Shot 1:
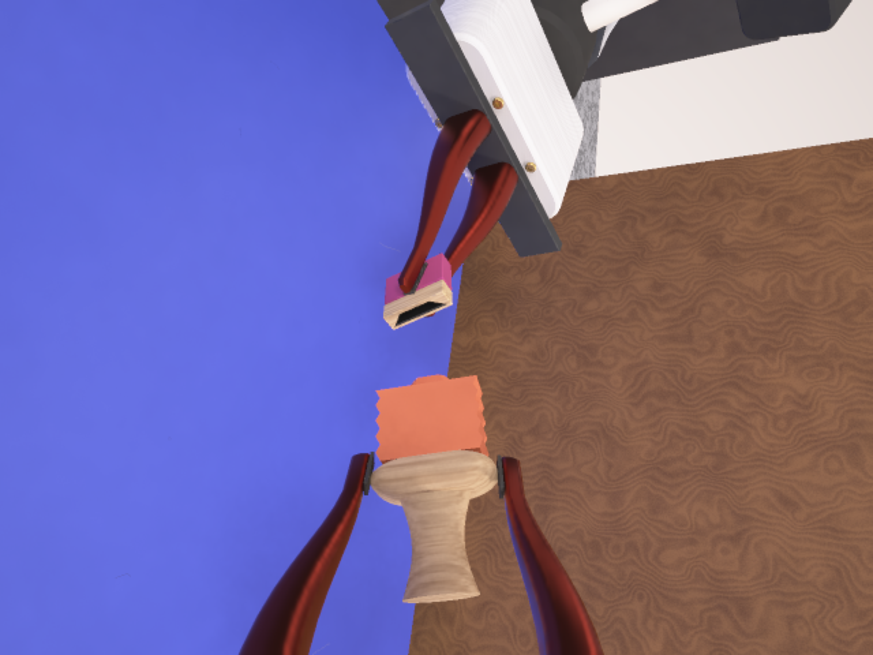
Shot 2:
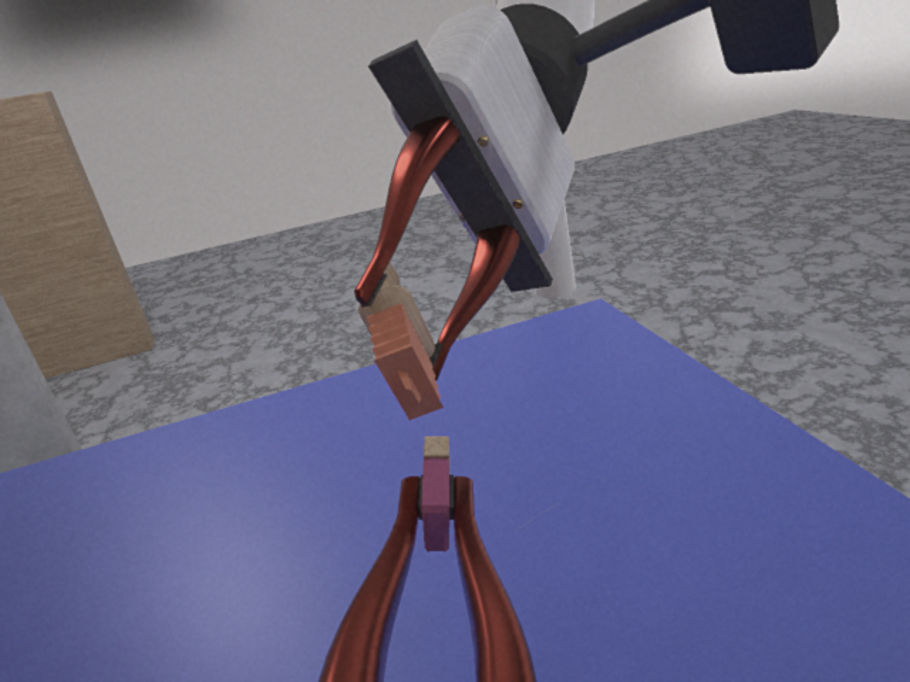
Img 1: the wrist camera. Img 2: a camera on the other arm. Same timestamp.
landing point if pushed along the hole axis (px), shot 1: (429, 327)
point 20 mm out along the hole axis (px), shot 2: (438, 408)
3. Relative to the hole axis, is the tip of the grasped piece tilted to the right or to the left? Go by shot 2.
right
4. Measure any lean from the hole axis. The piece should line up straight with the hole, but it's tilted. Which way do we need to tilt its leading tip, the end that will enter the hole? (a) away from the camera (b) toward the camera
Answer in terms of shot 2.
a
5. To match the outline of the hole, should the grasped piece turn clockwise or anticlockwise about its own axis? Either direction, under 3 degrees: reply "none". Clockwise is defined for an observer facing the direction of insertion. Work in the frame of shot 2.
anticlockwise
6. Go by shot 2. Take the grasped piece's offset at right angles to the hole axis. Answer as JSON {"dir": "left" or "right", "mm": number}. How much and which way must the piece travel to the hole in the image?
{"dir": "right", "mm": 8.5}
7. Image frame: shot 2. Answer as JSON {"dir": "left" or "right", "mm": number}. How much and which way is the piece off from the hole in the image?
{"dir": "left", "mm": 8.5}
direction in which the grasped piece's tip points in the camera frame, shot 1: [-0.05, -0.82, 0.57]
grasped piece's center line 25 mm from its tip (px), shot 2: (402, 347)
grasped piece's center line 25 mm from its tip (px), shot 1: (432, 446)
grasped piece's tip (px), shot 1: (429, 377)
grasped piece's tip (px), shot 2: (413, 397)
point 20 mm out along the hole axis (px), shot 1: (416, 351)
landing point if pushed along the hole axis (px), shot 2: (409, 460)
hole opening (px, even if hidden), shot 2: (437, 460)
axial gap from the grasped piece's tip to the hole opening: 24.5 mm
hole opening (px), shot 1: (417, 311)
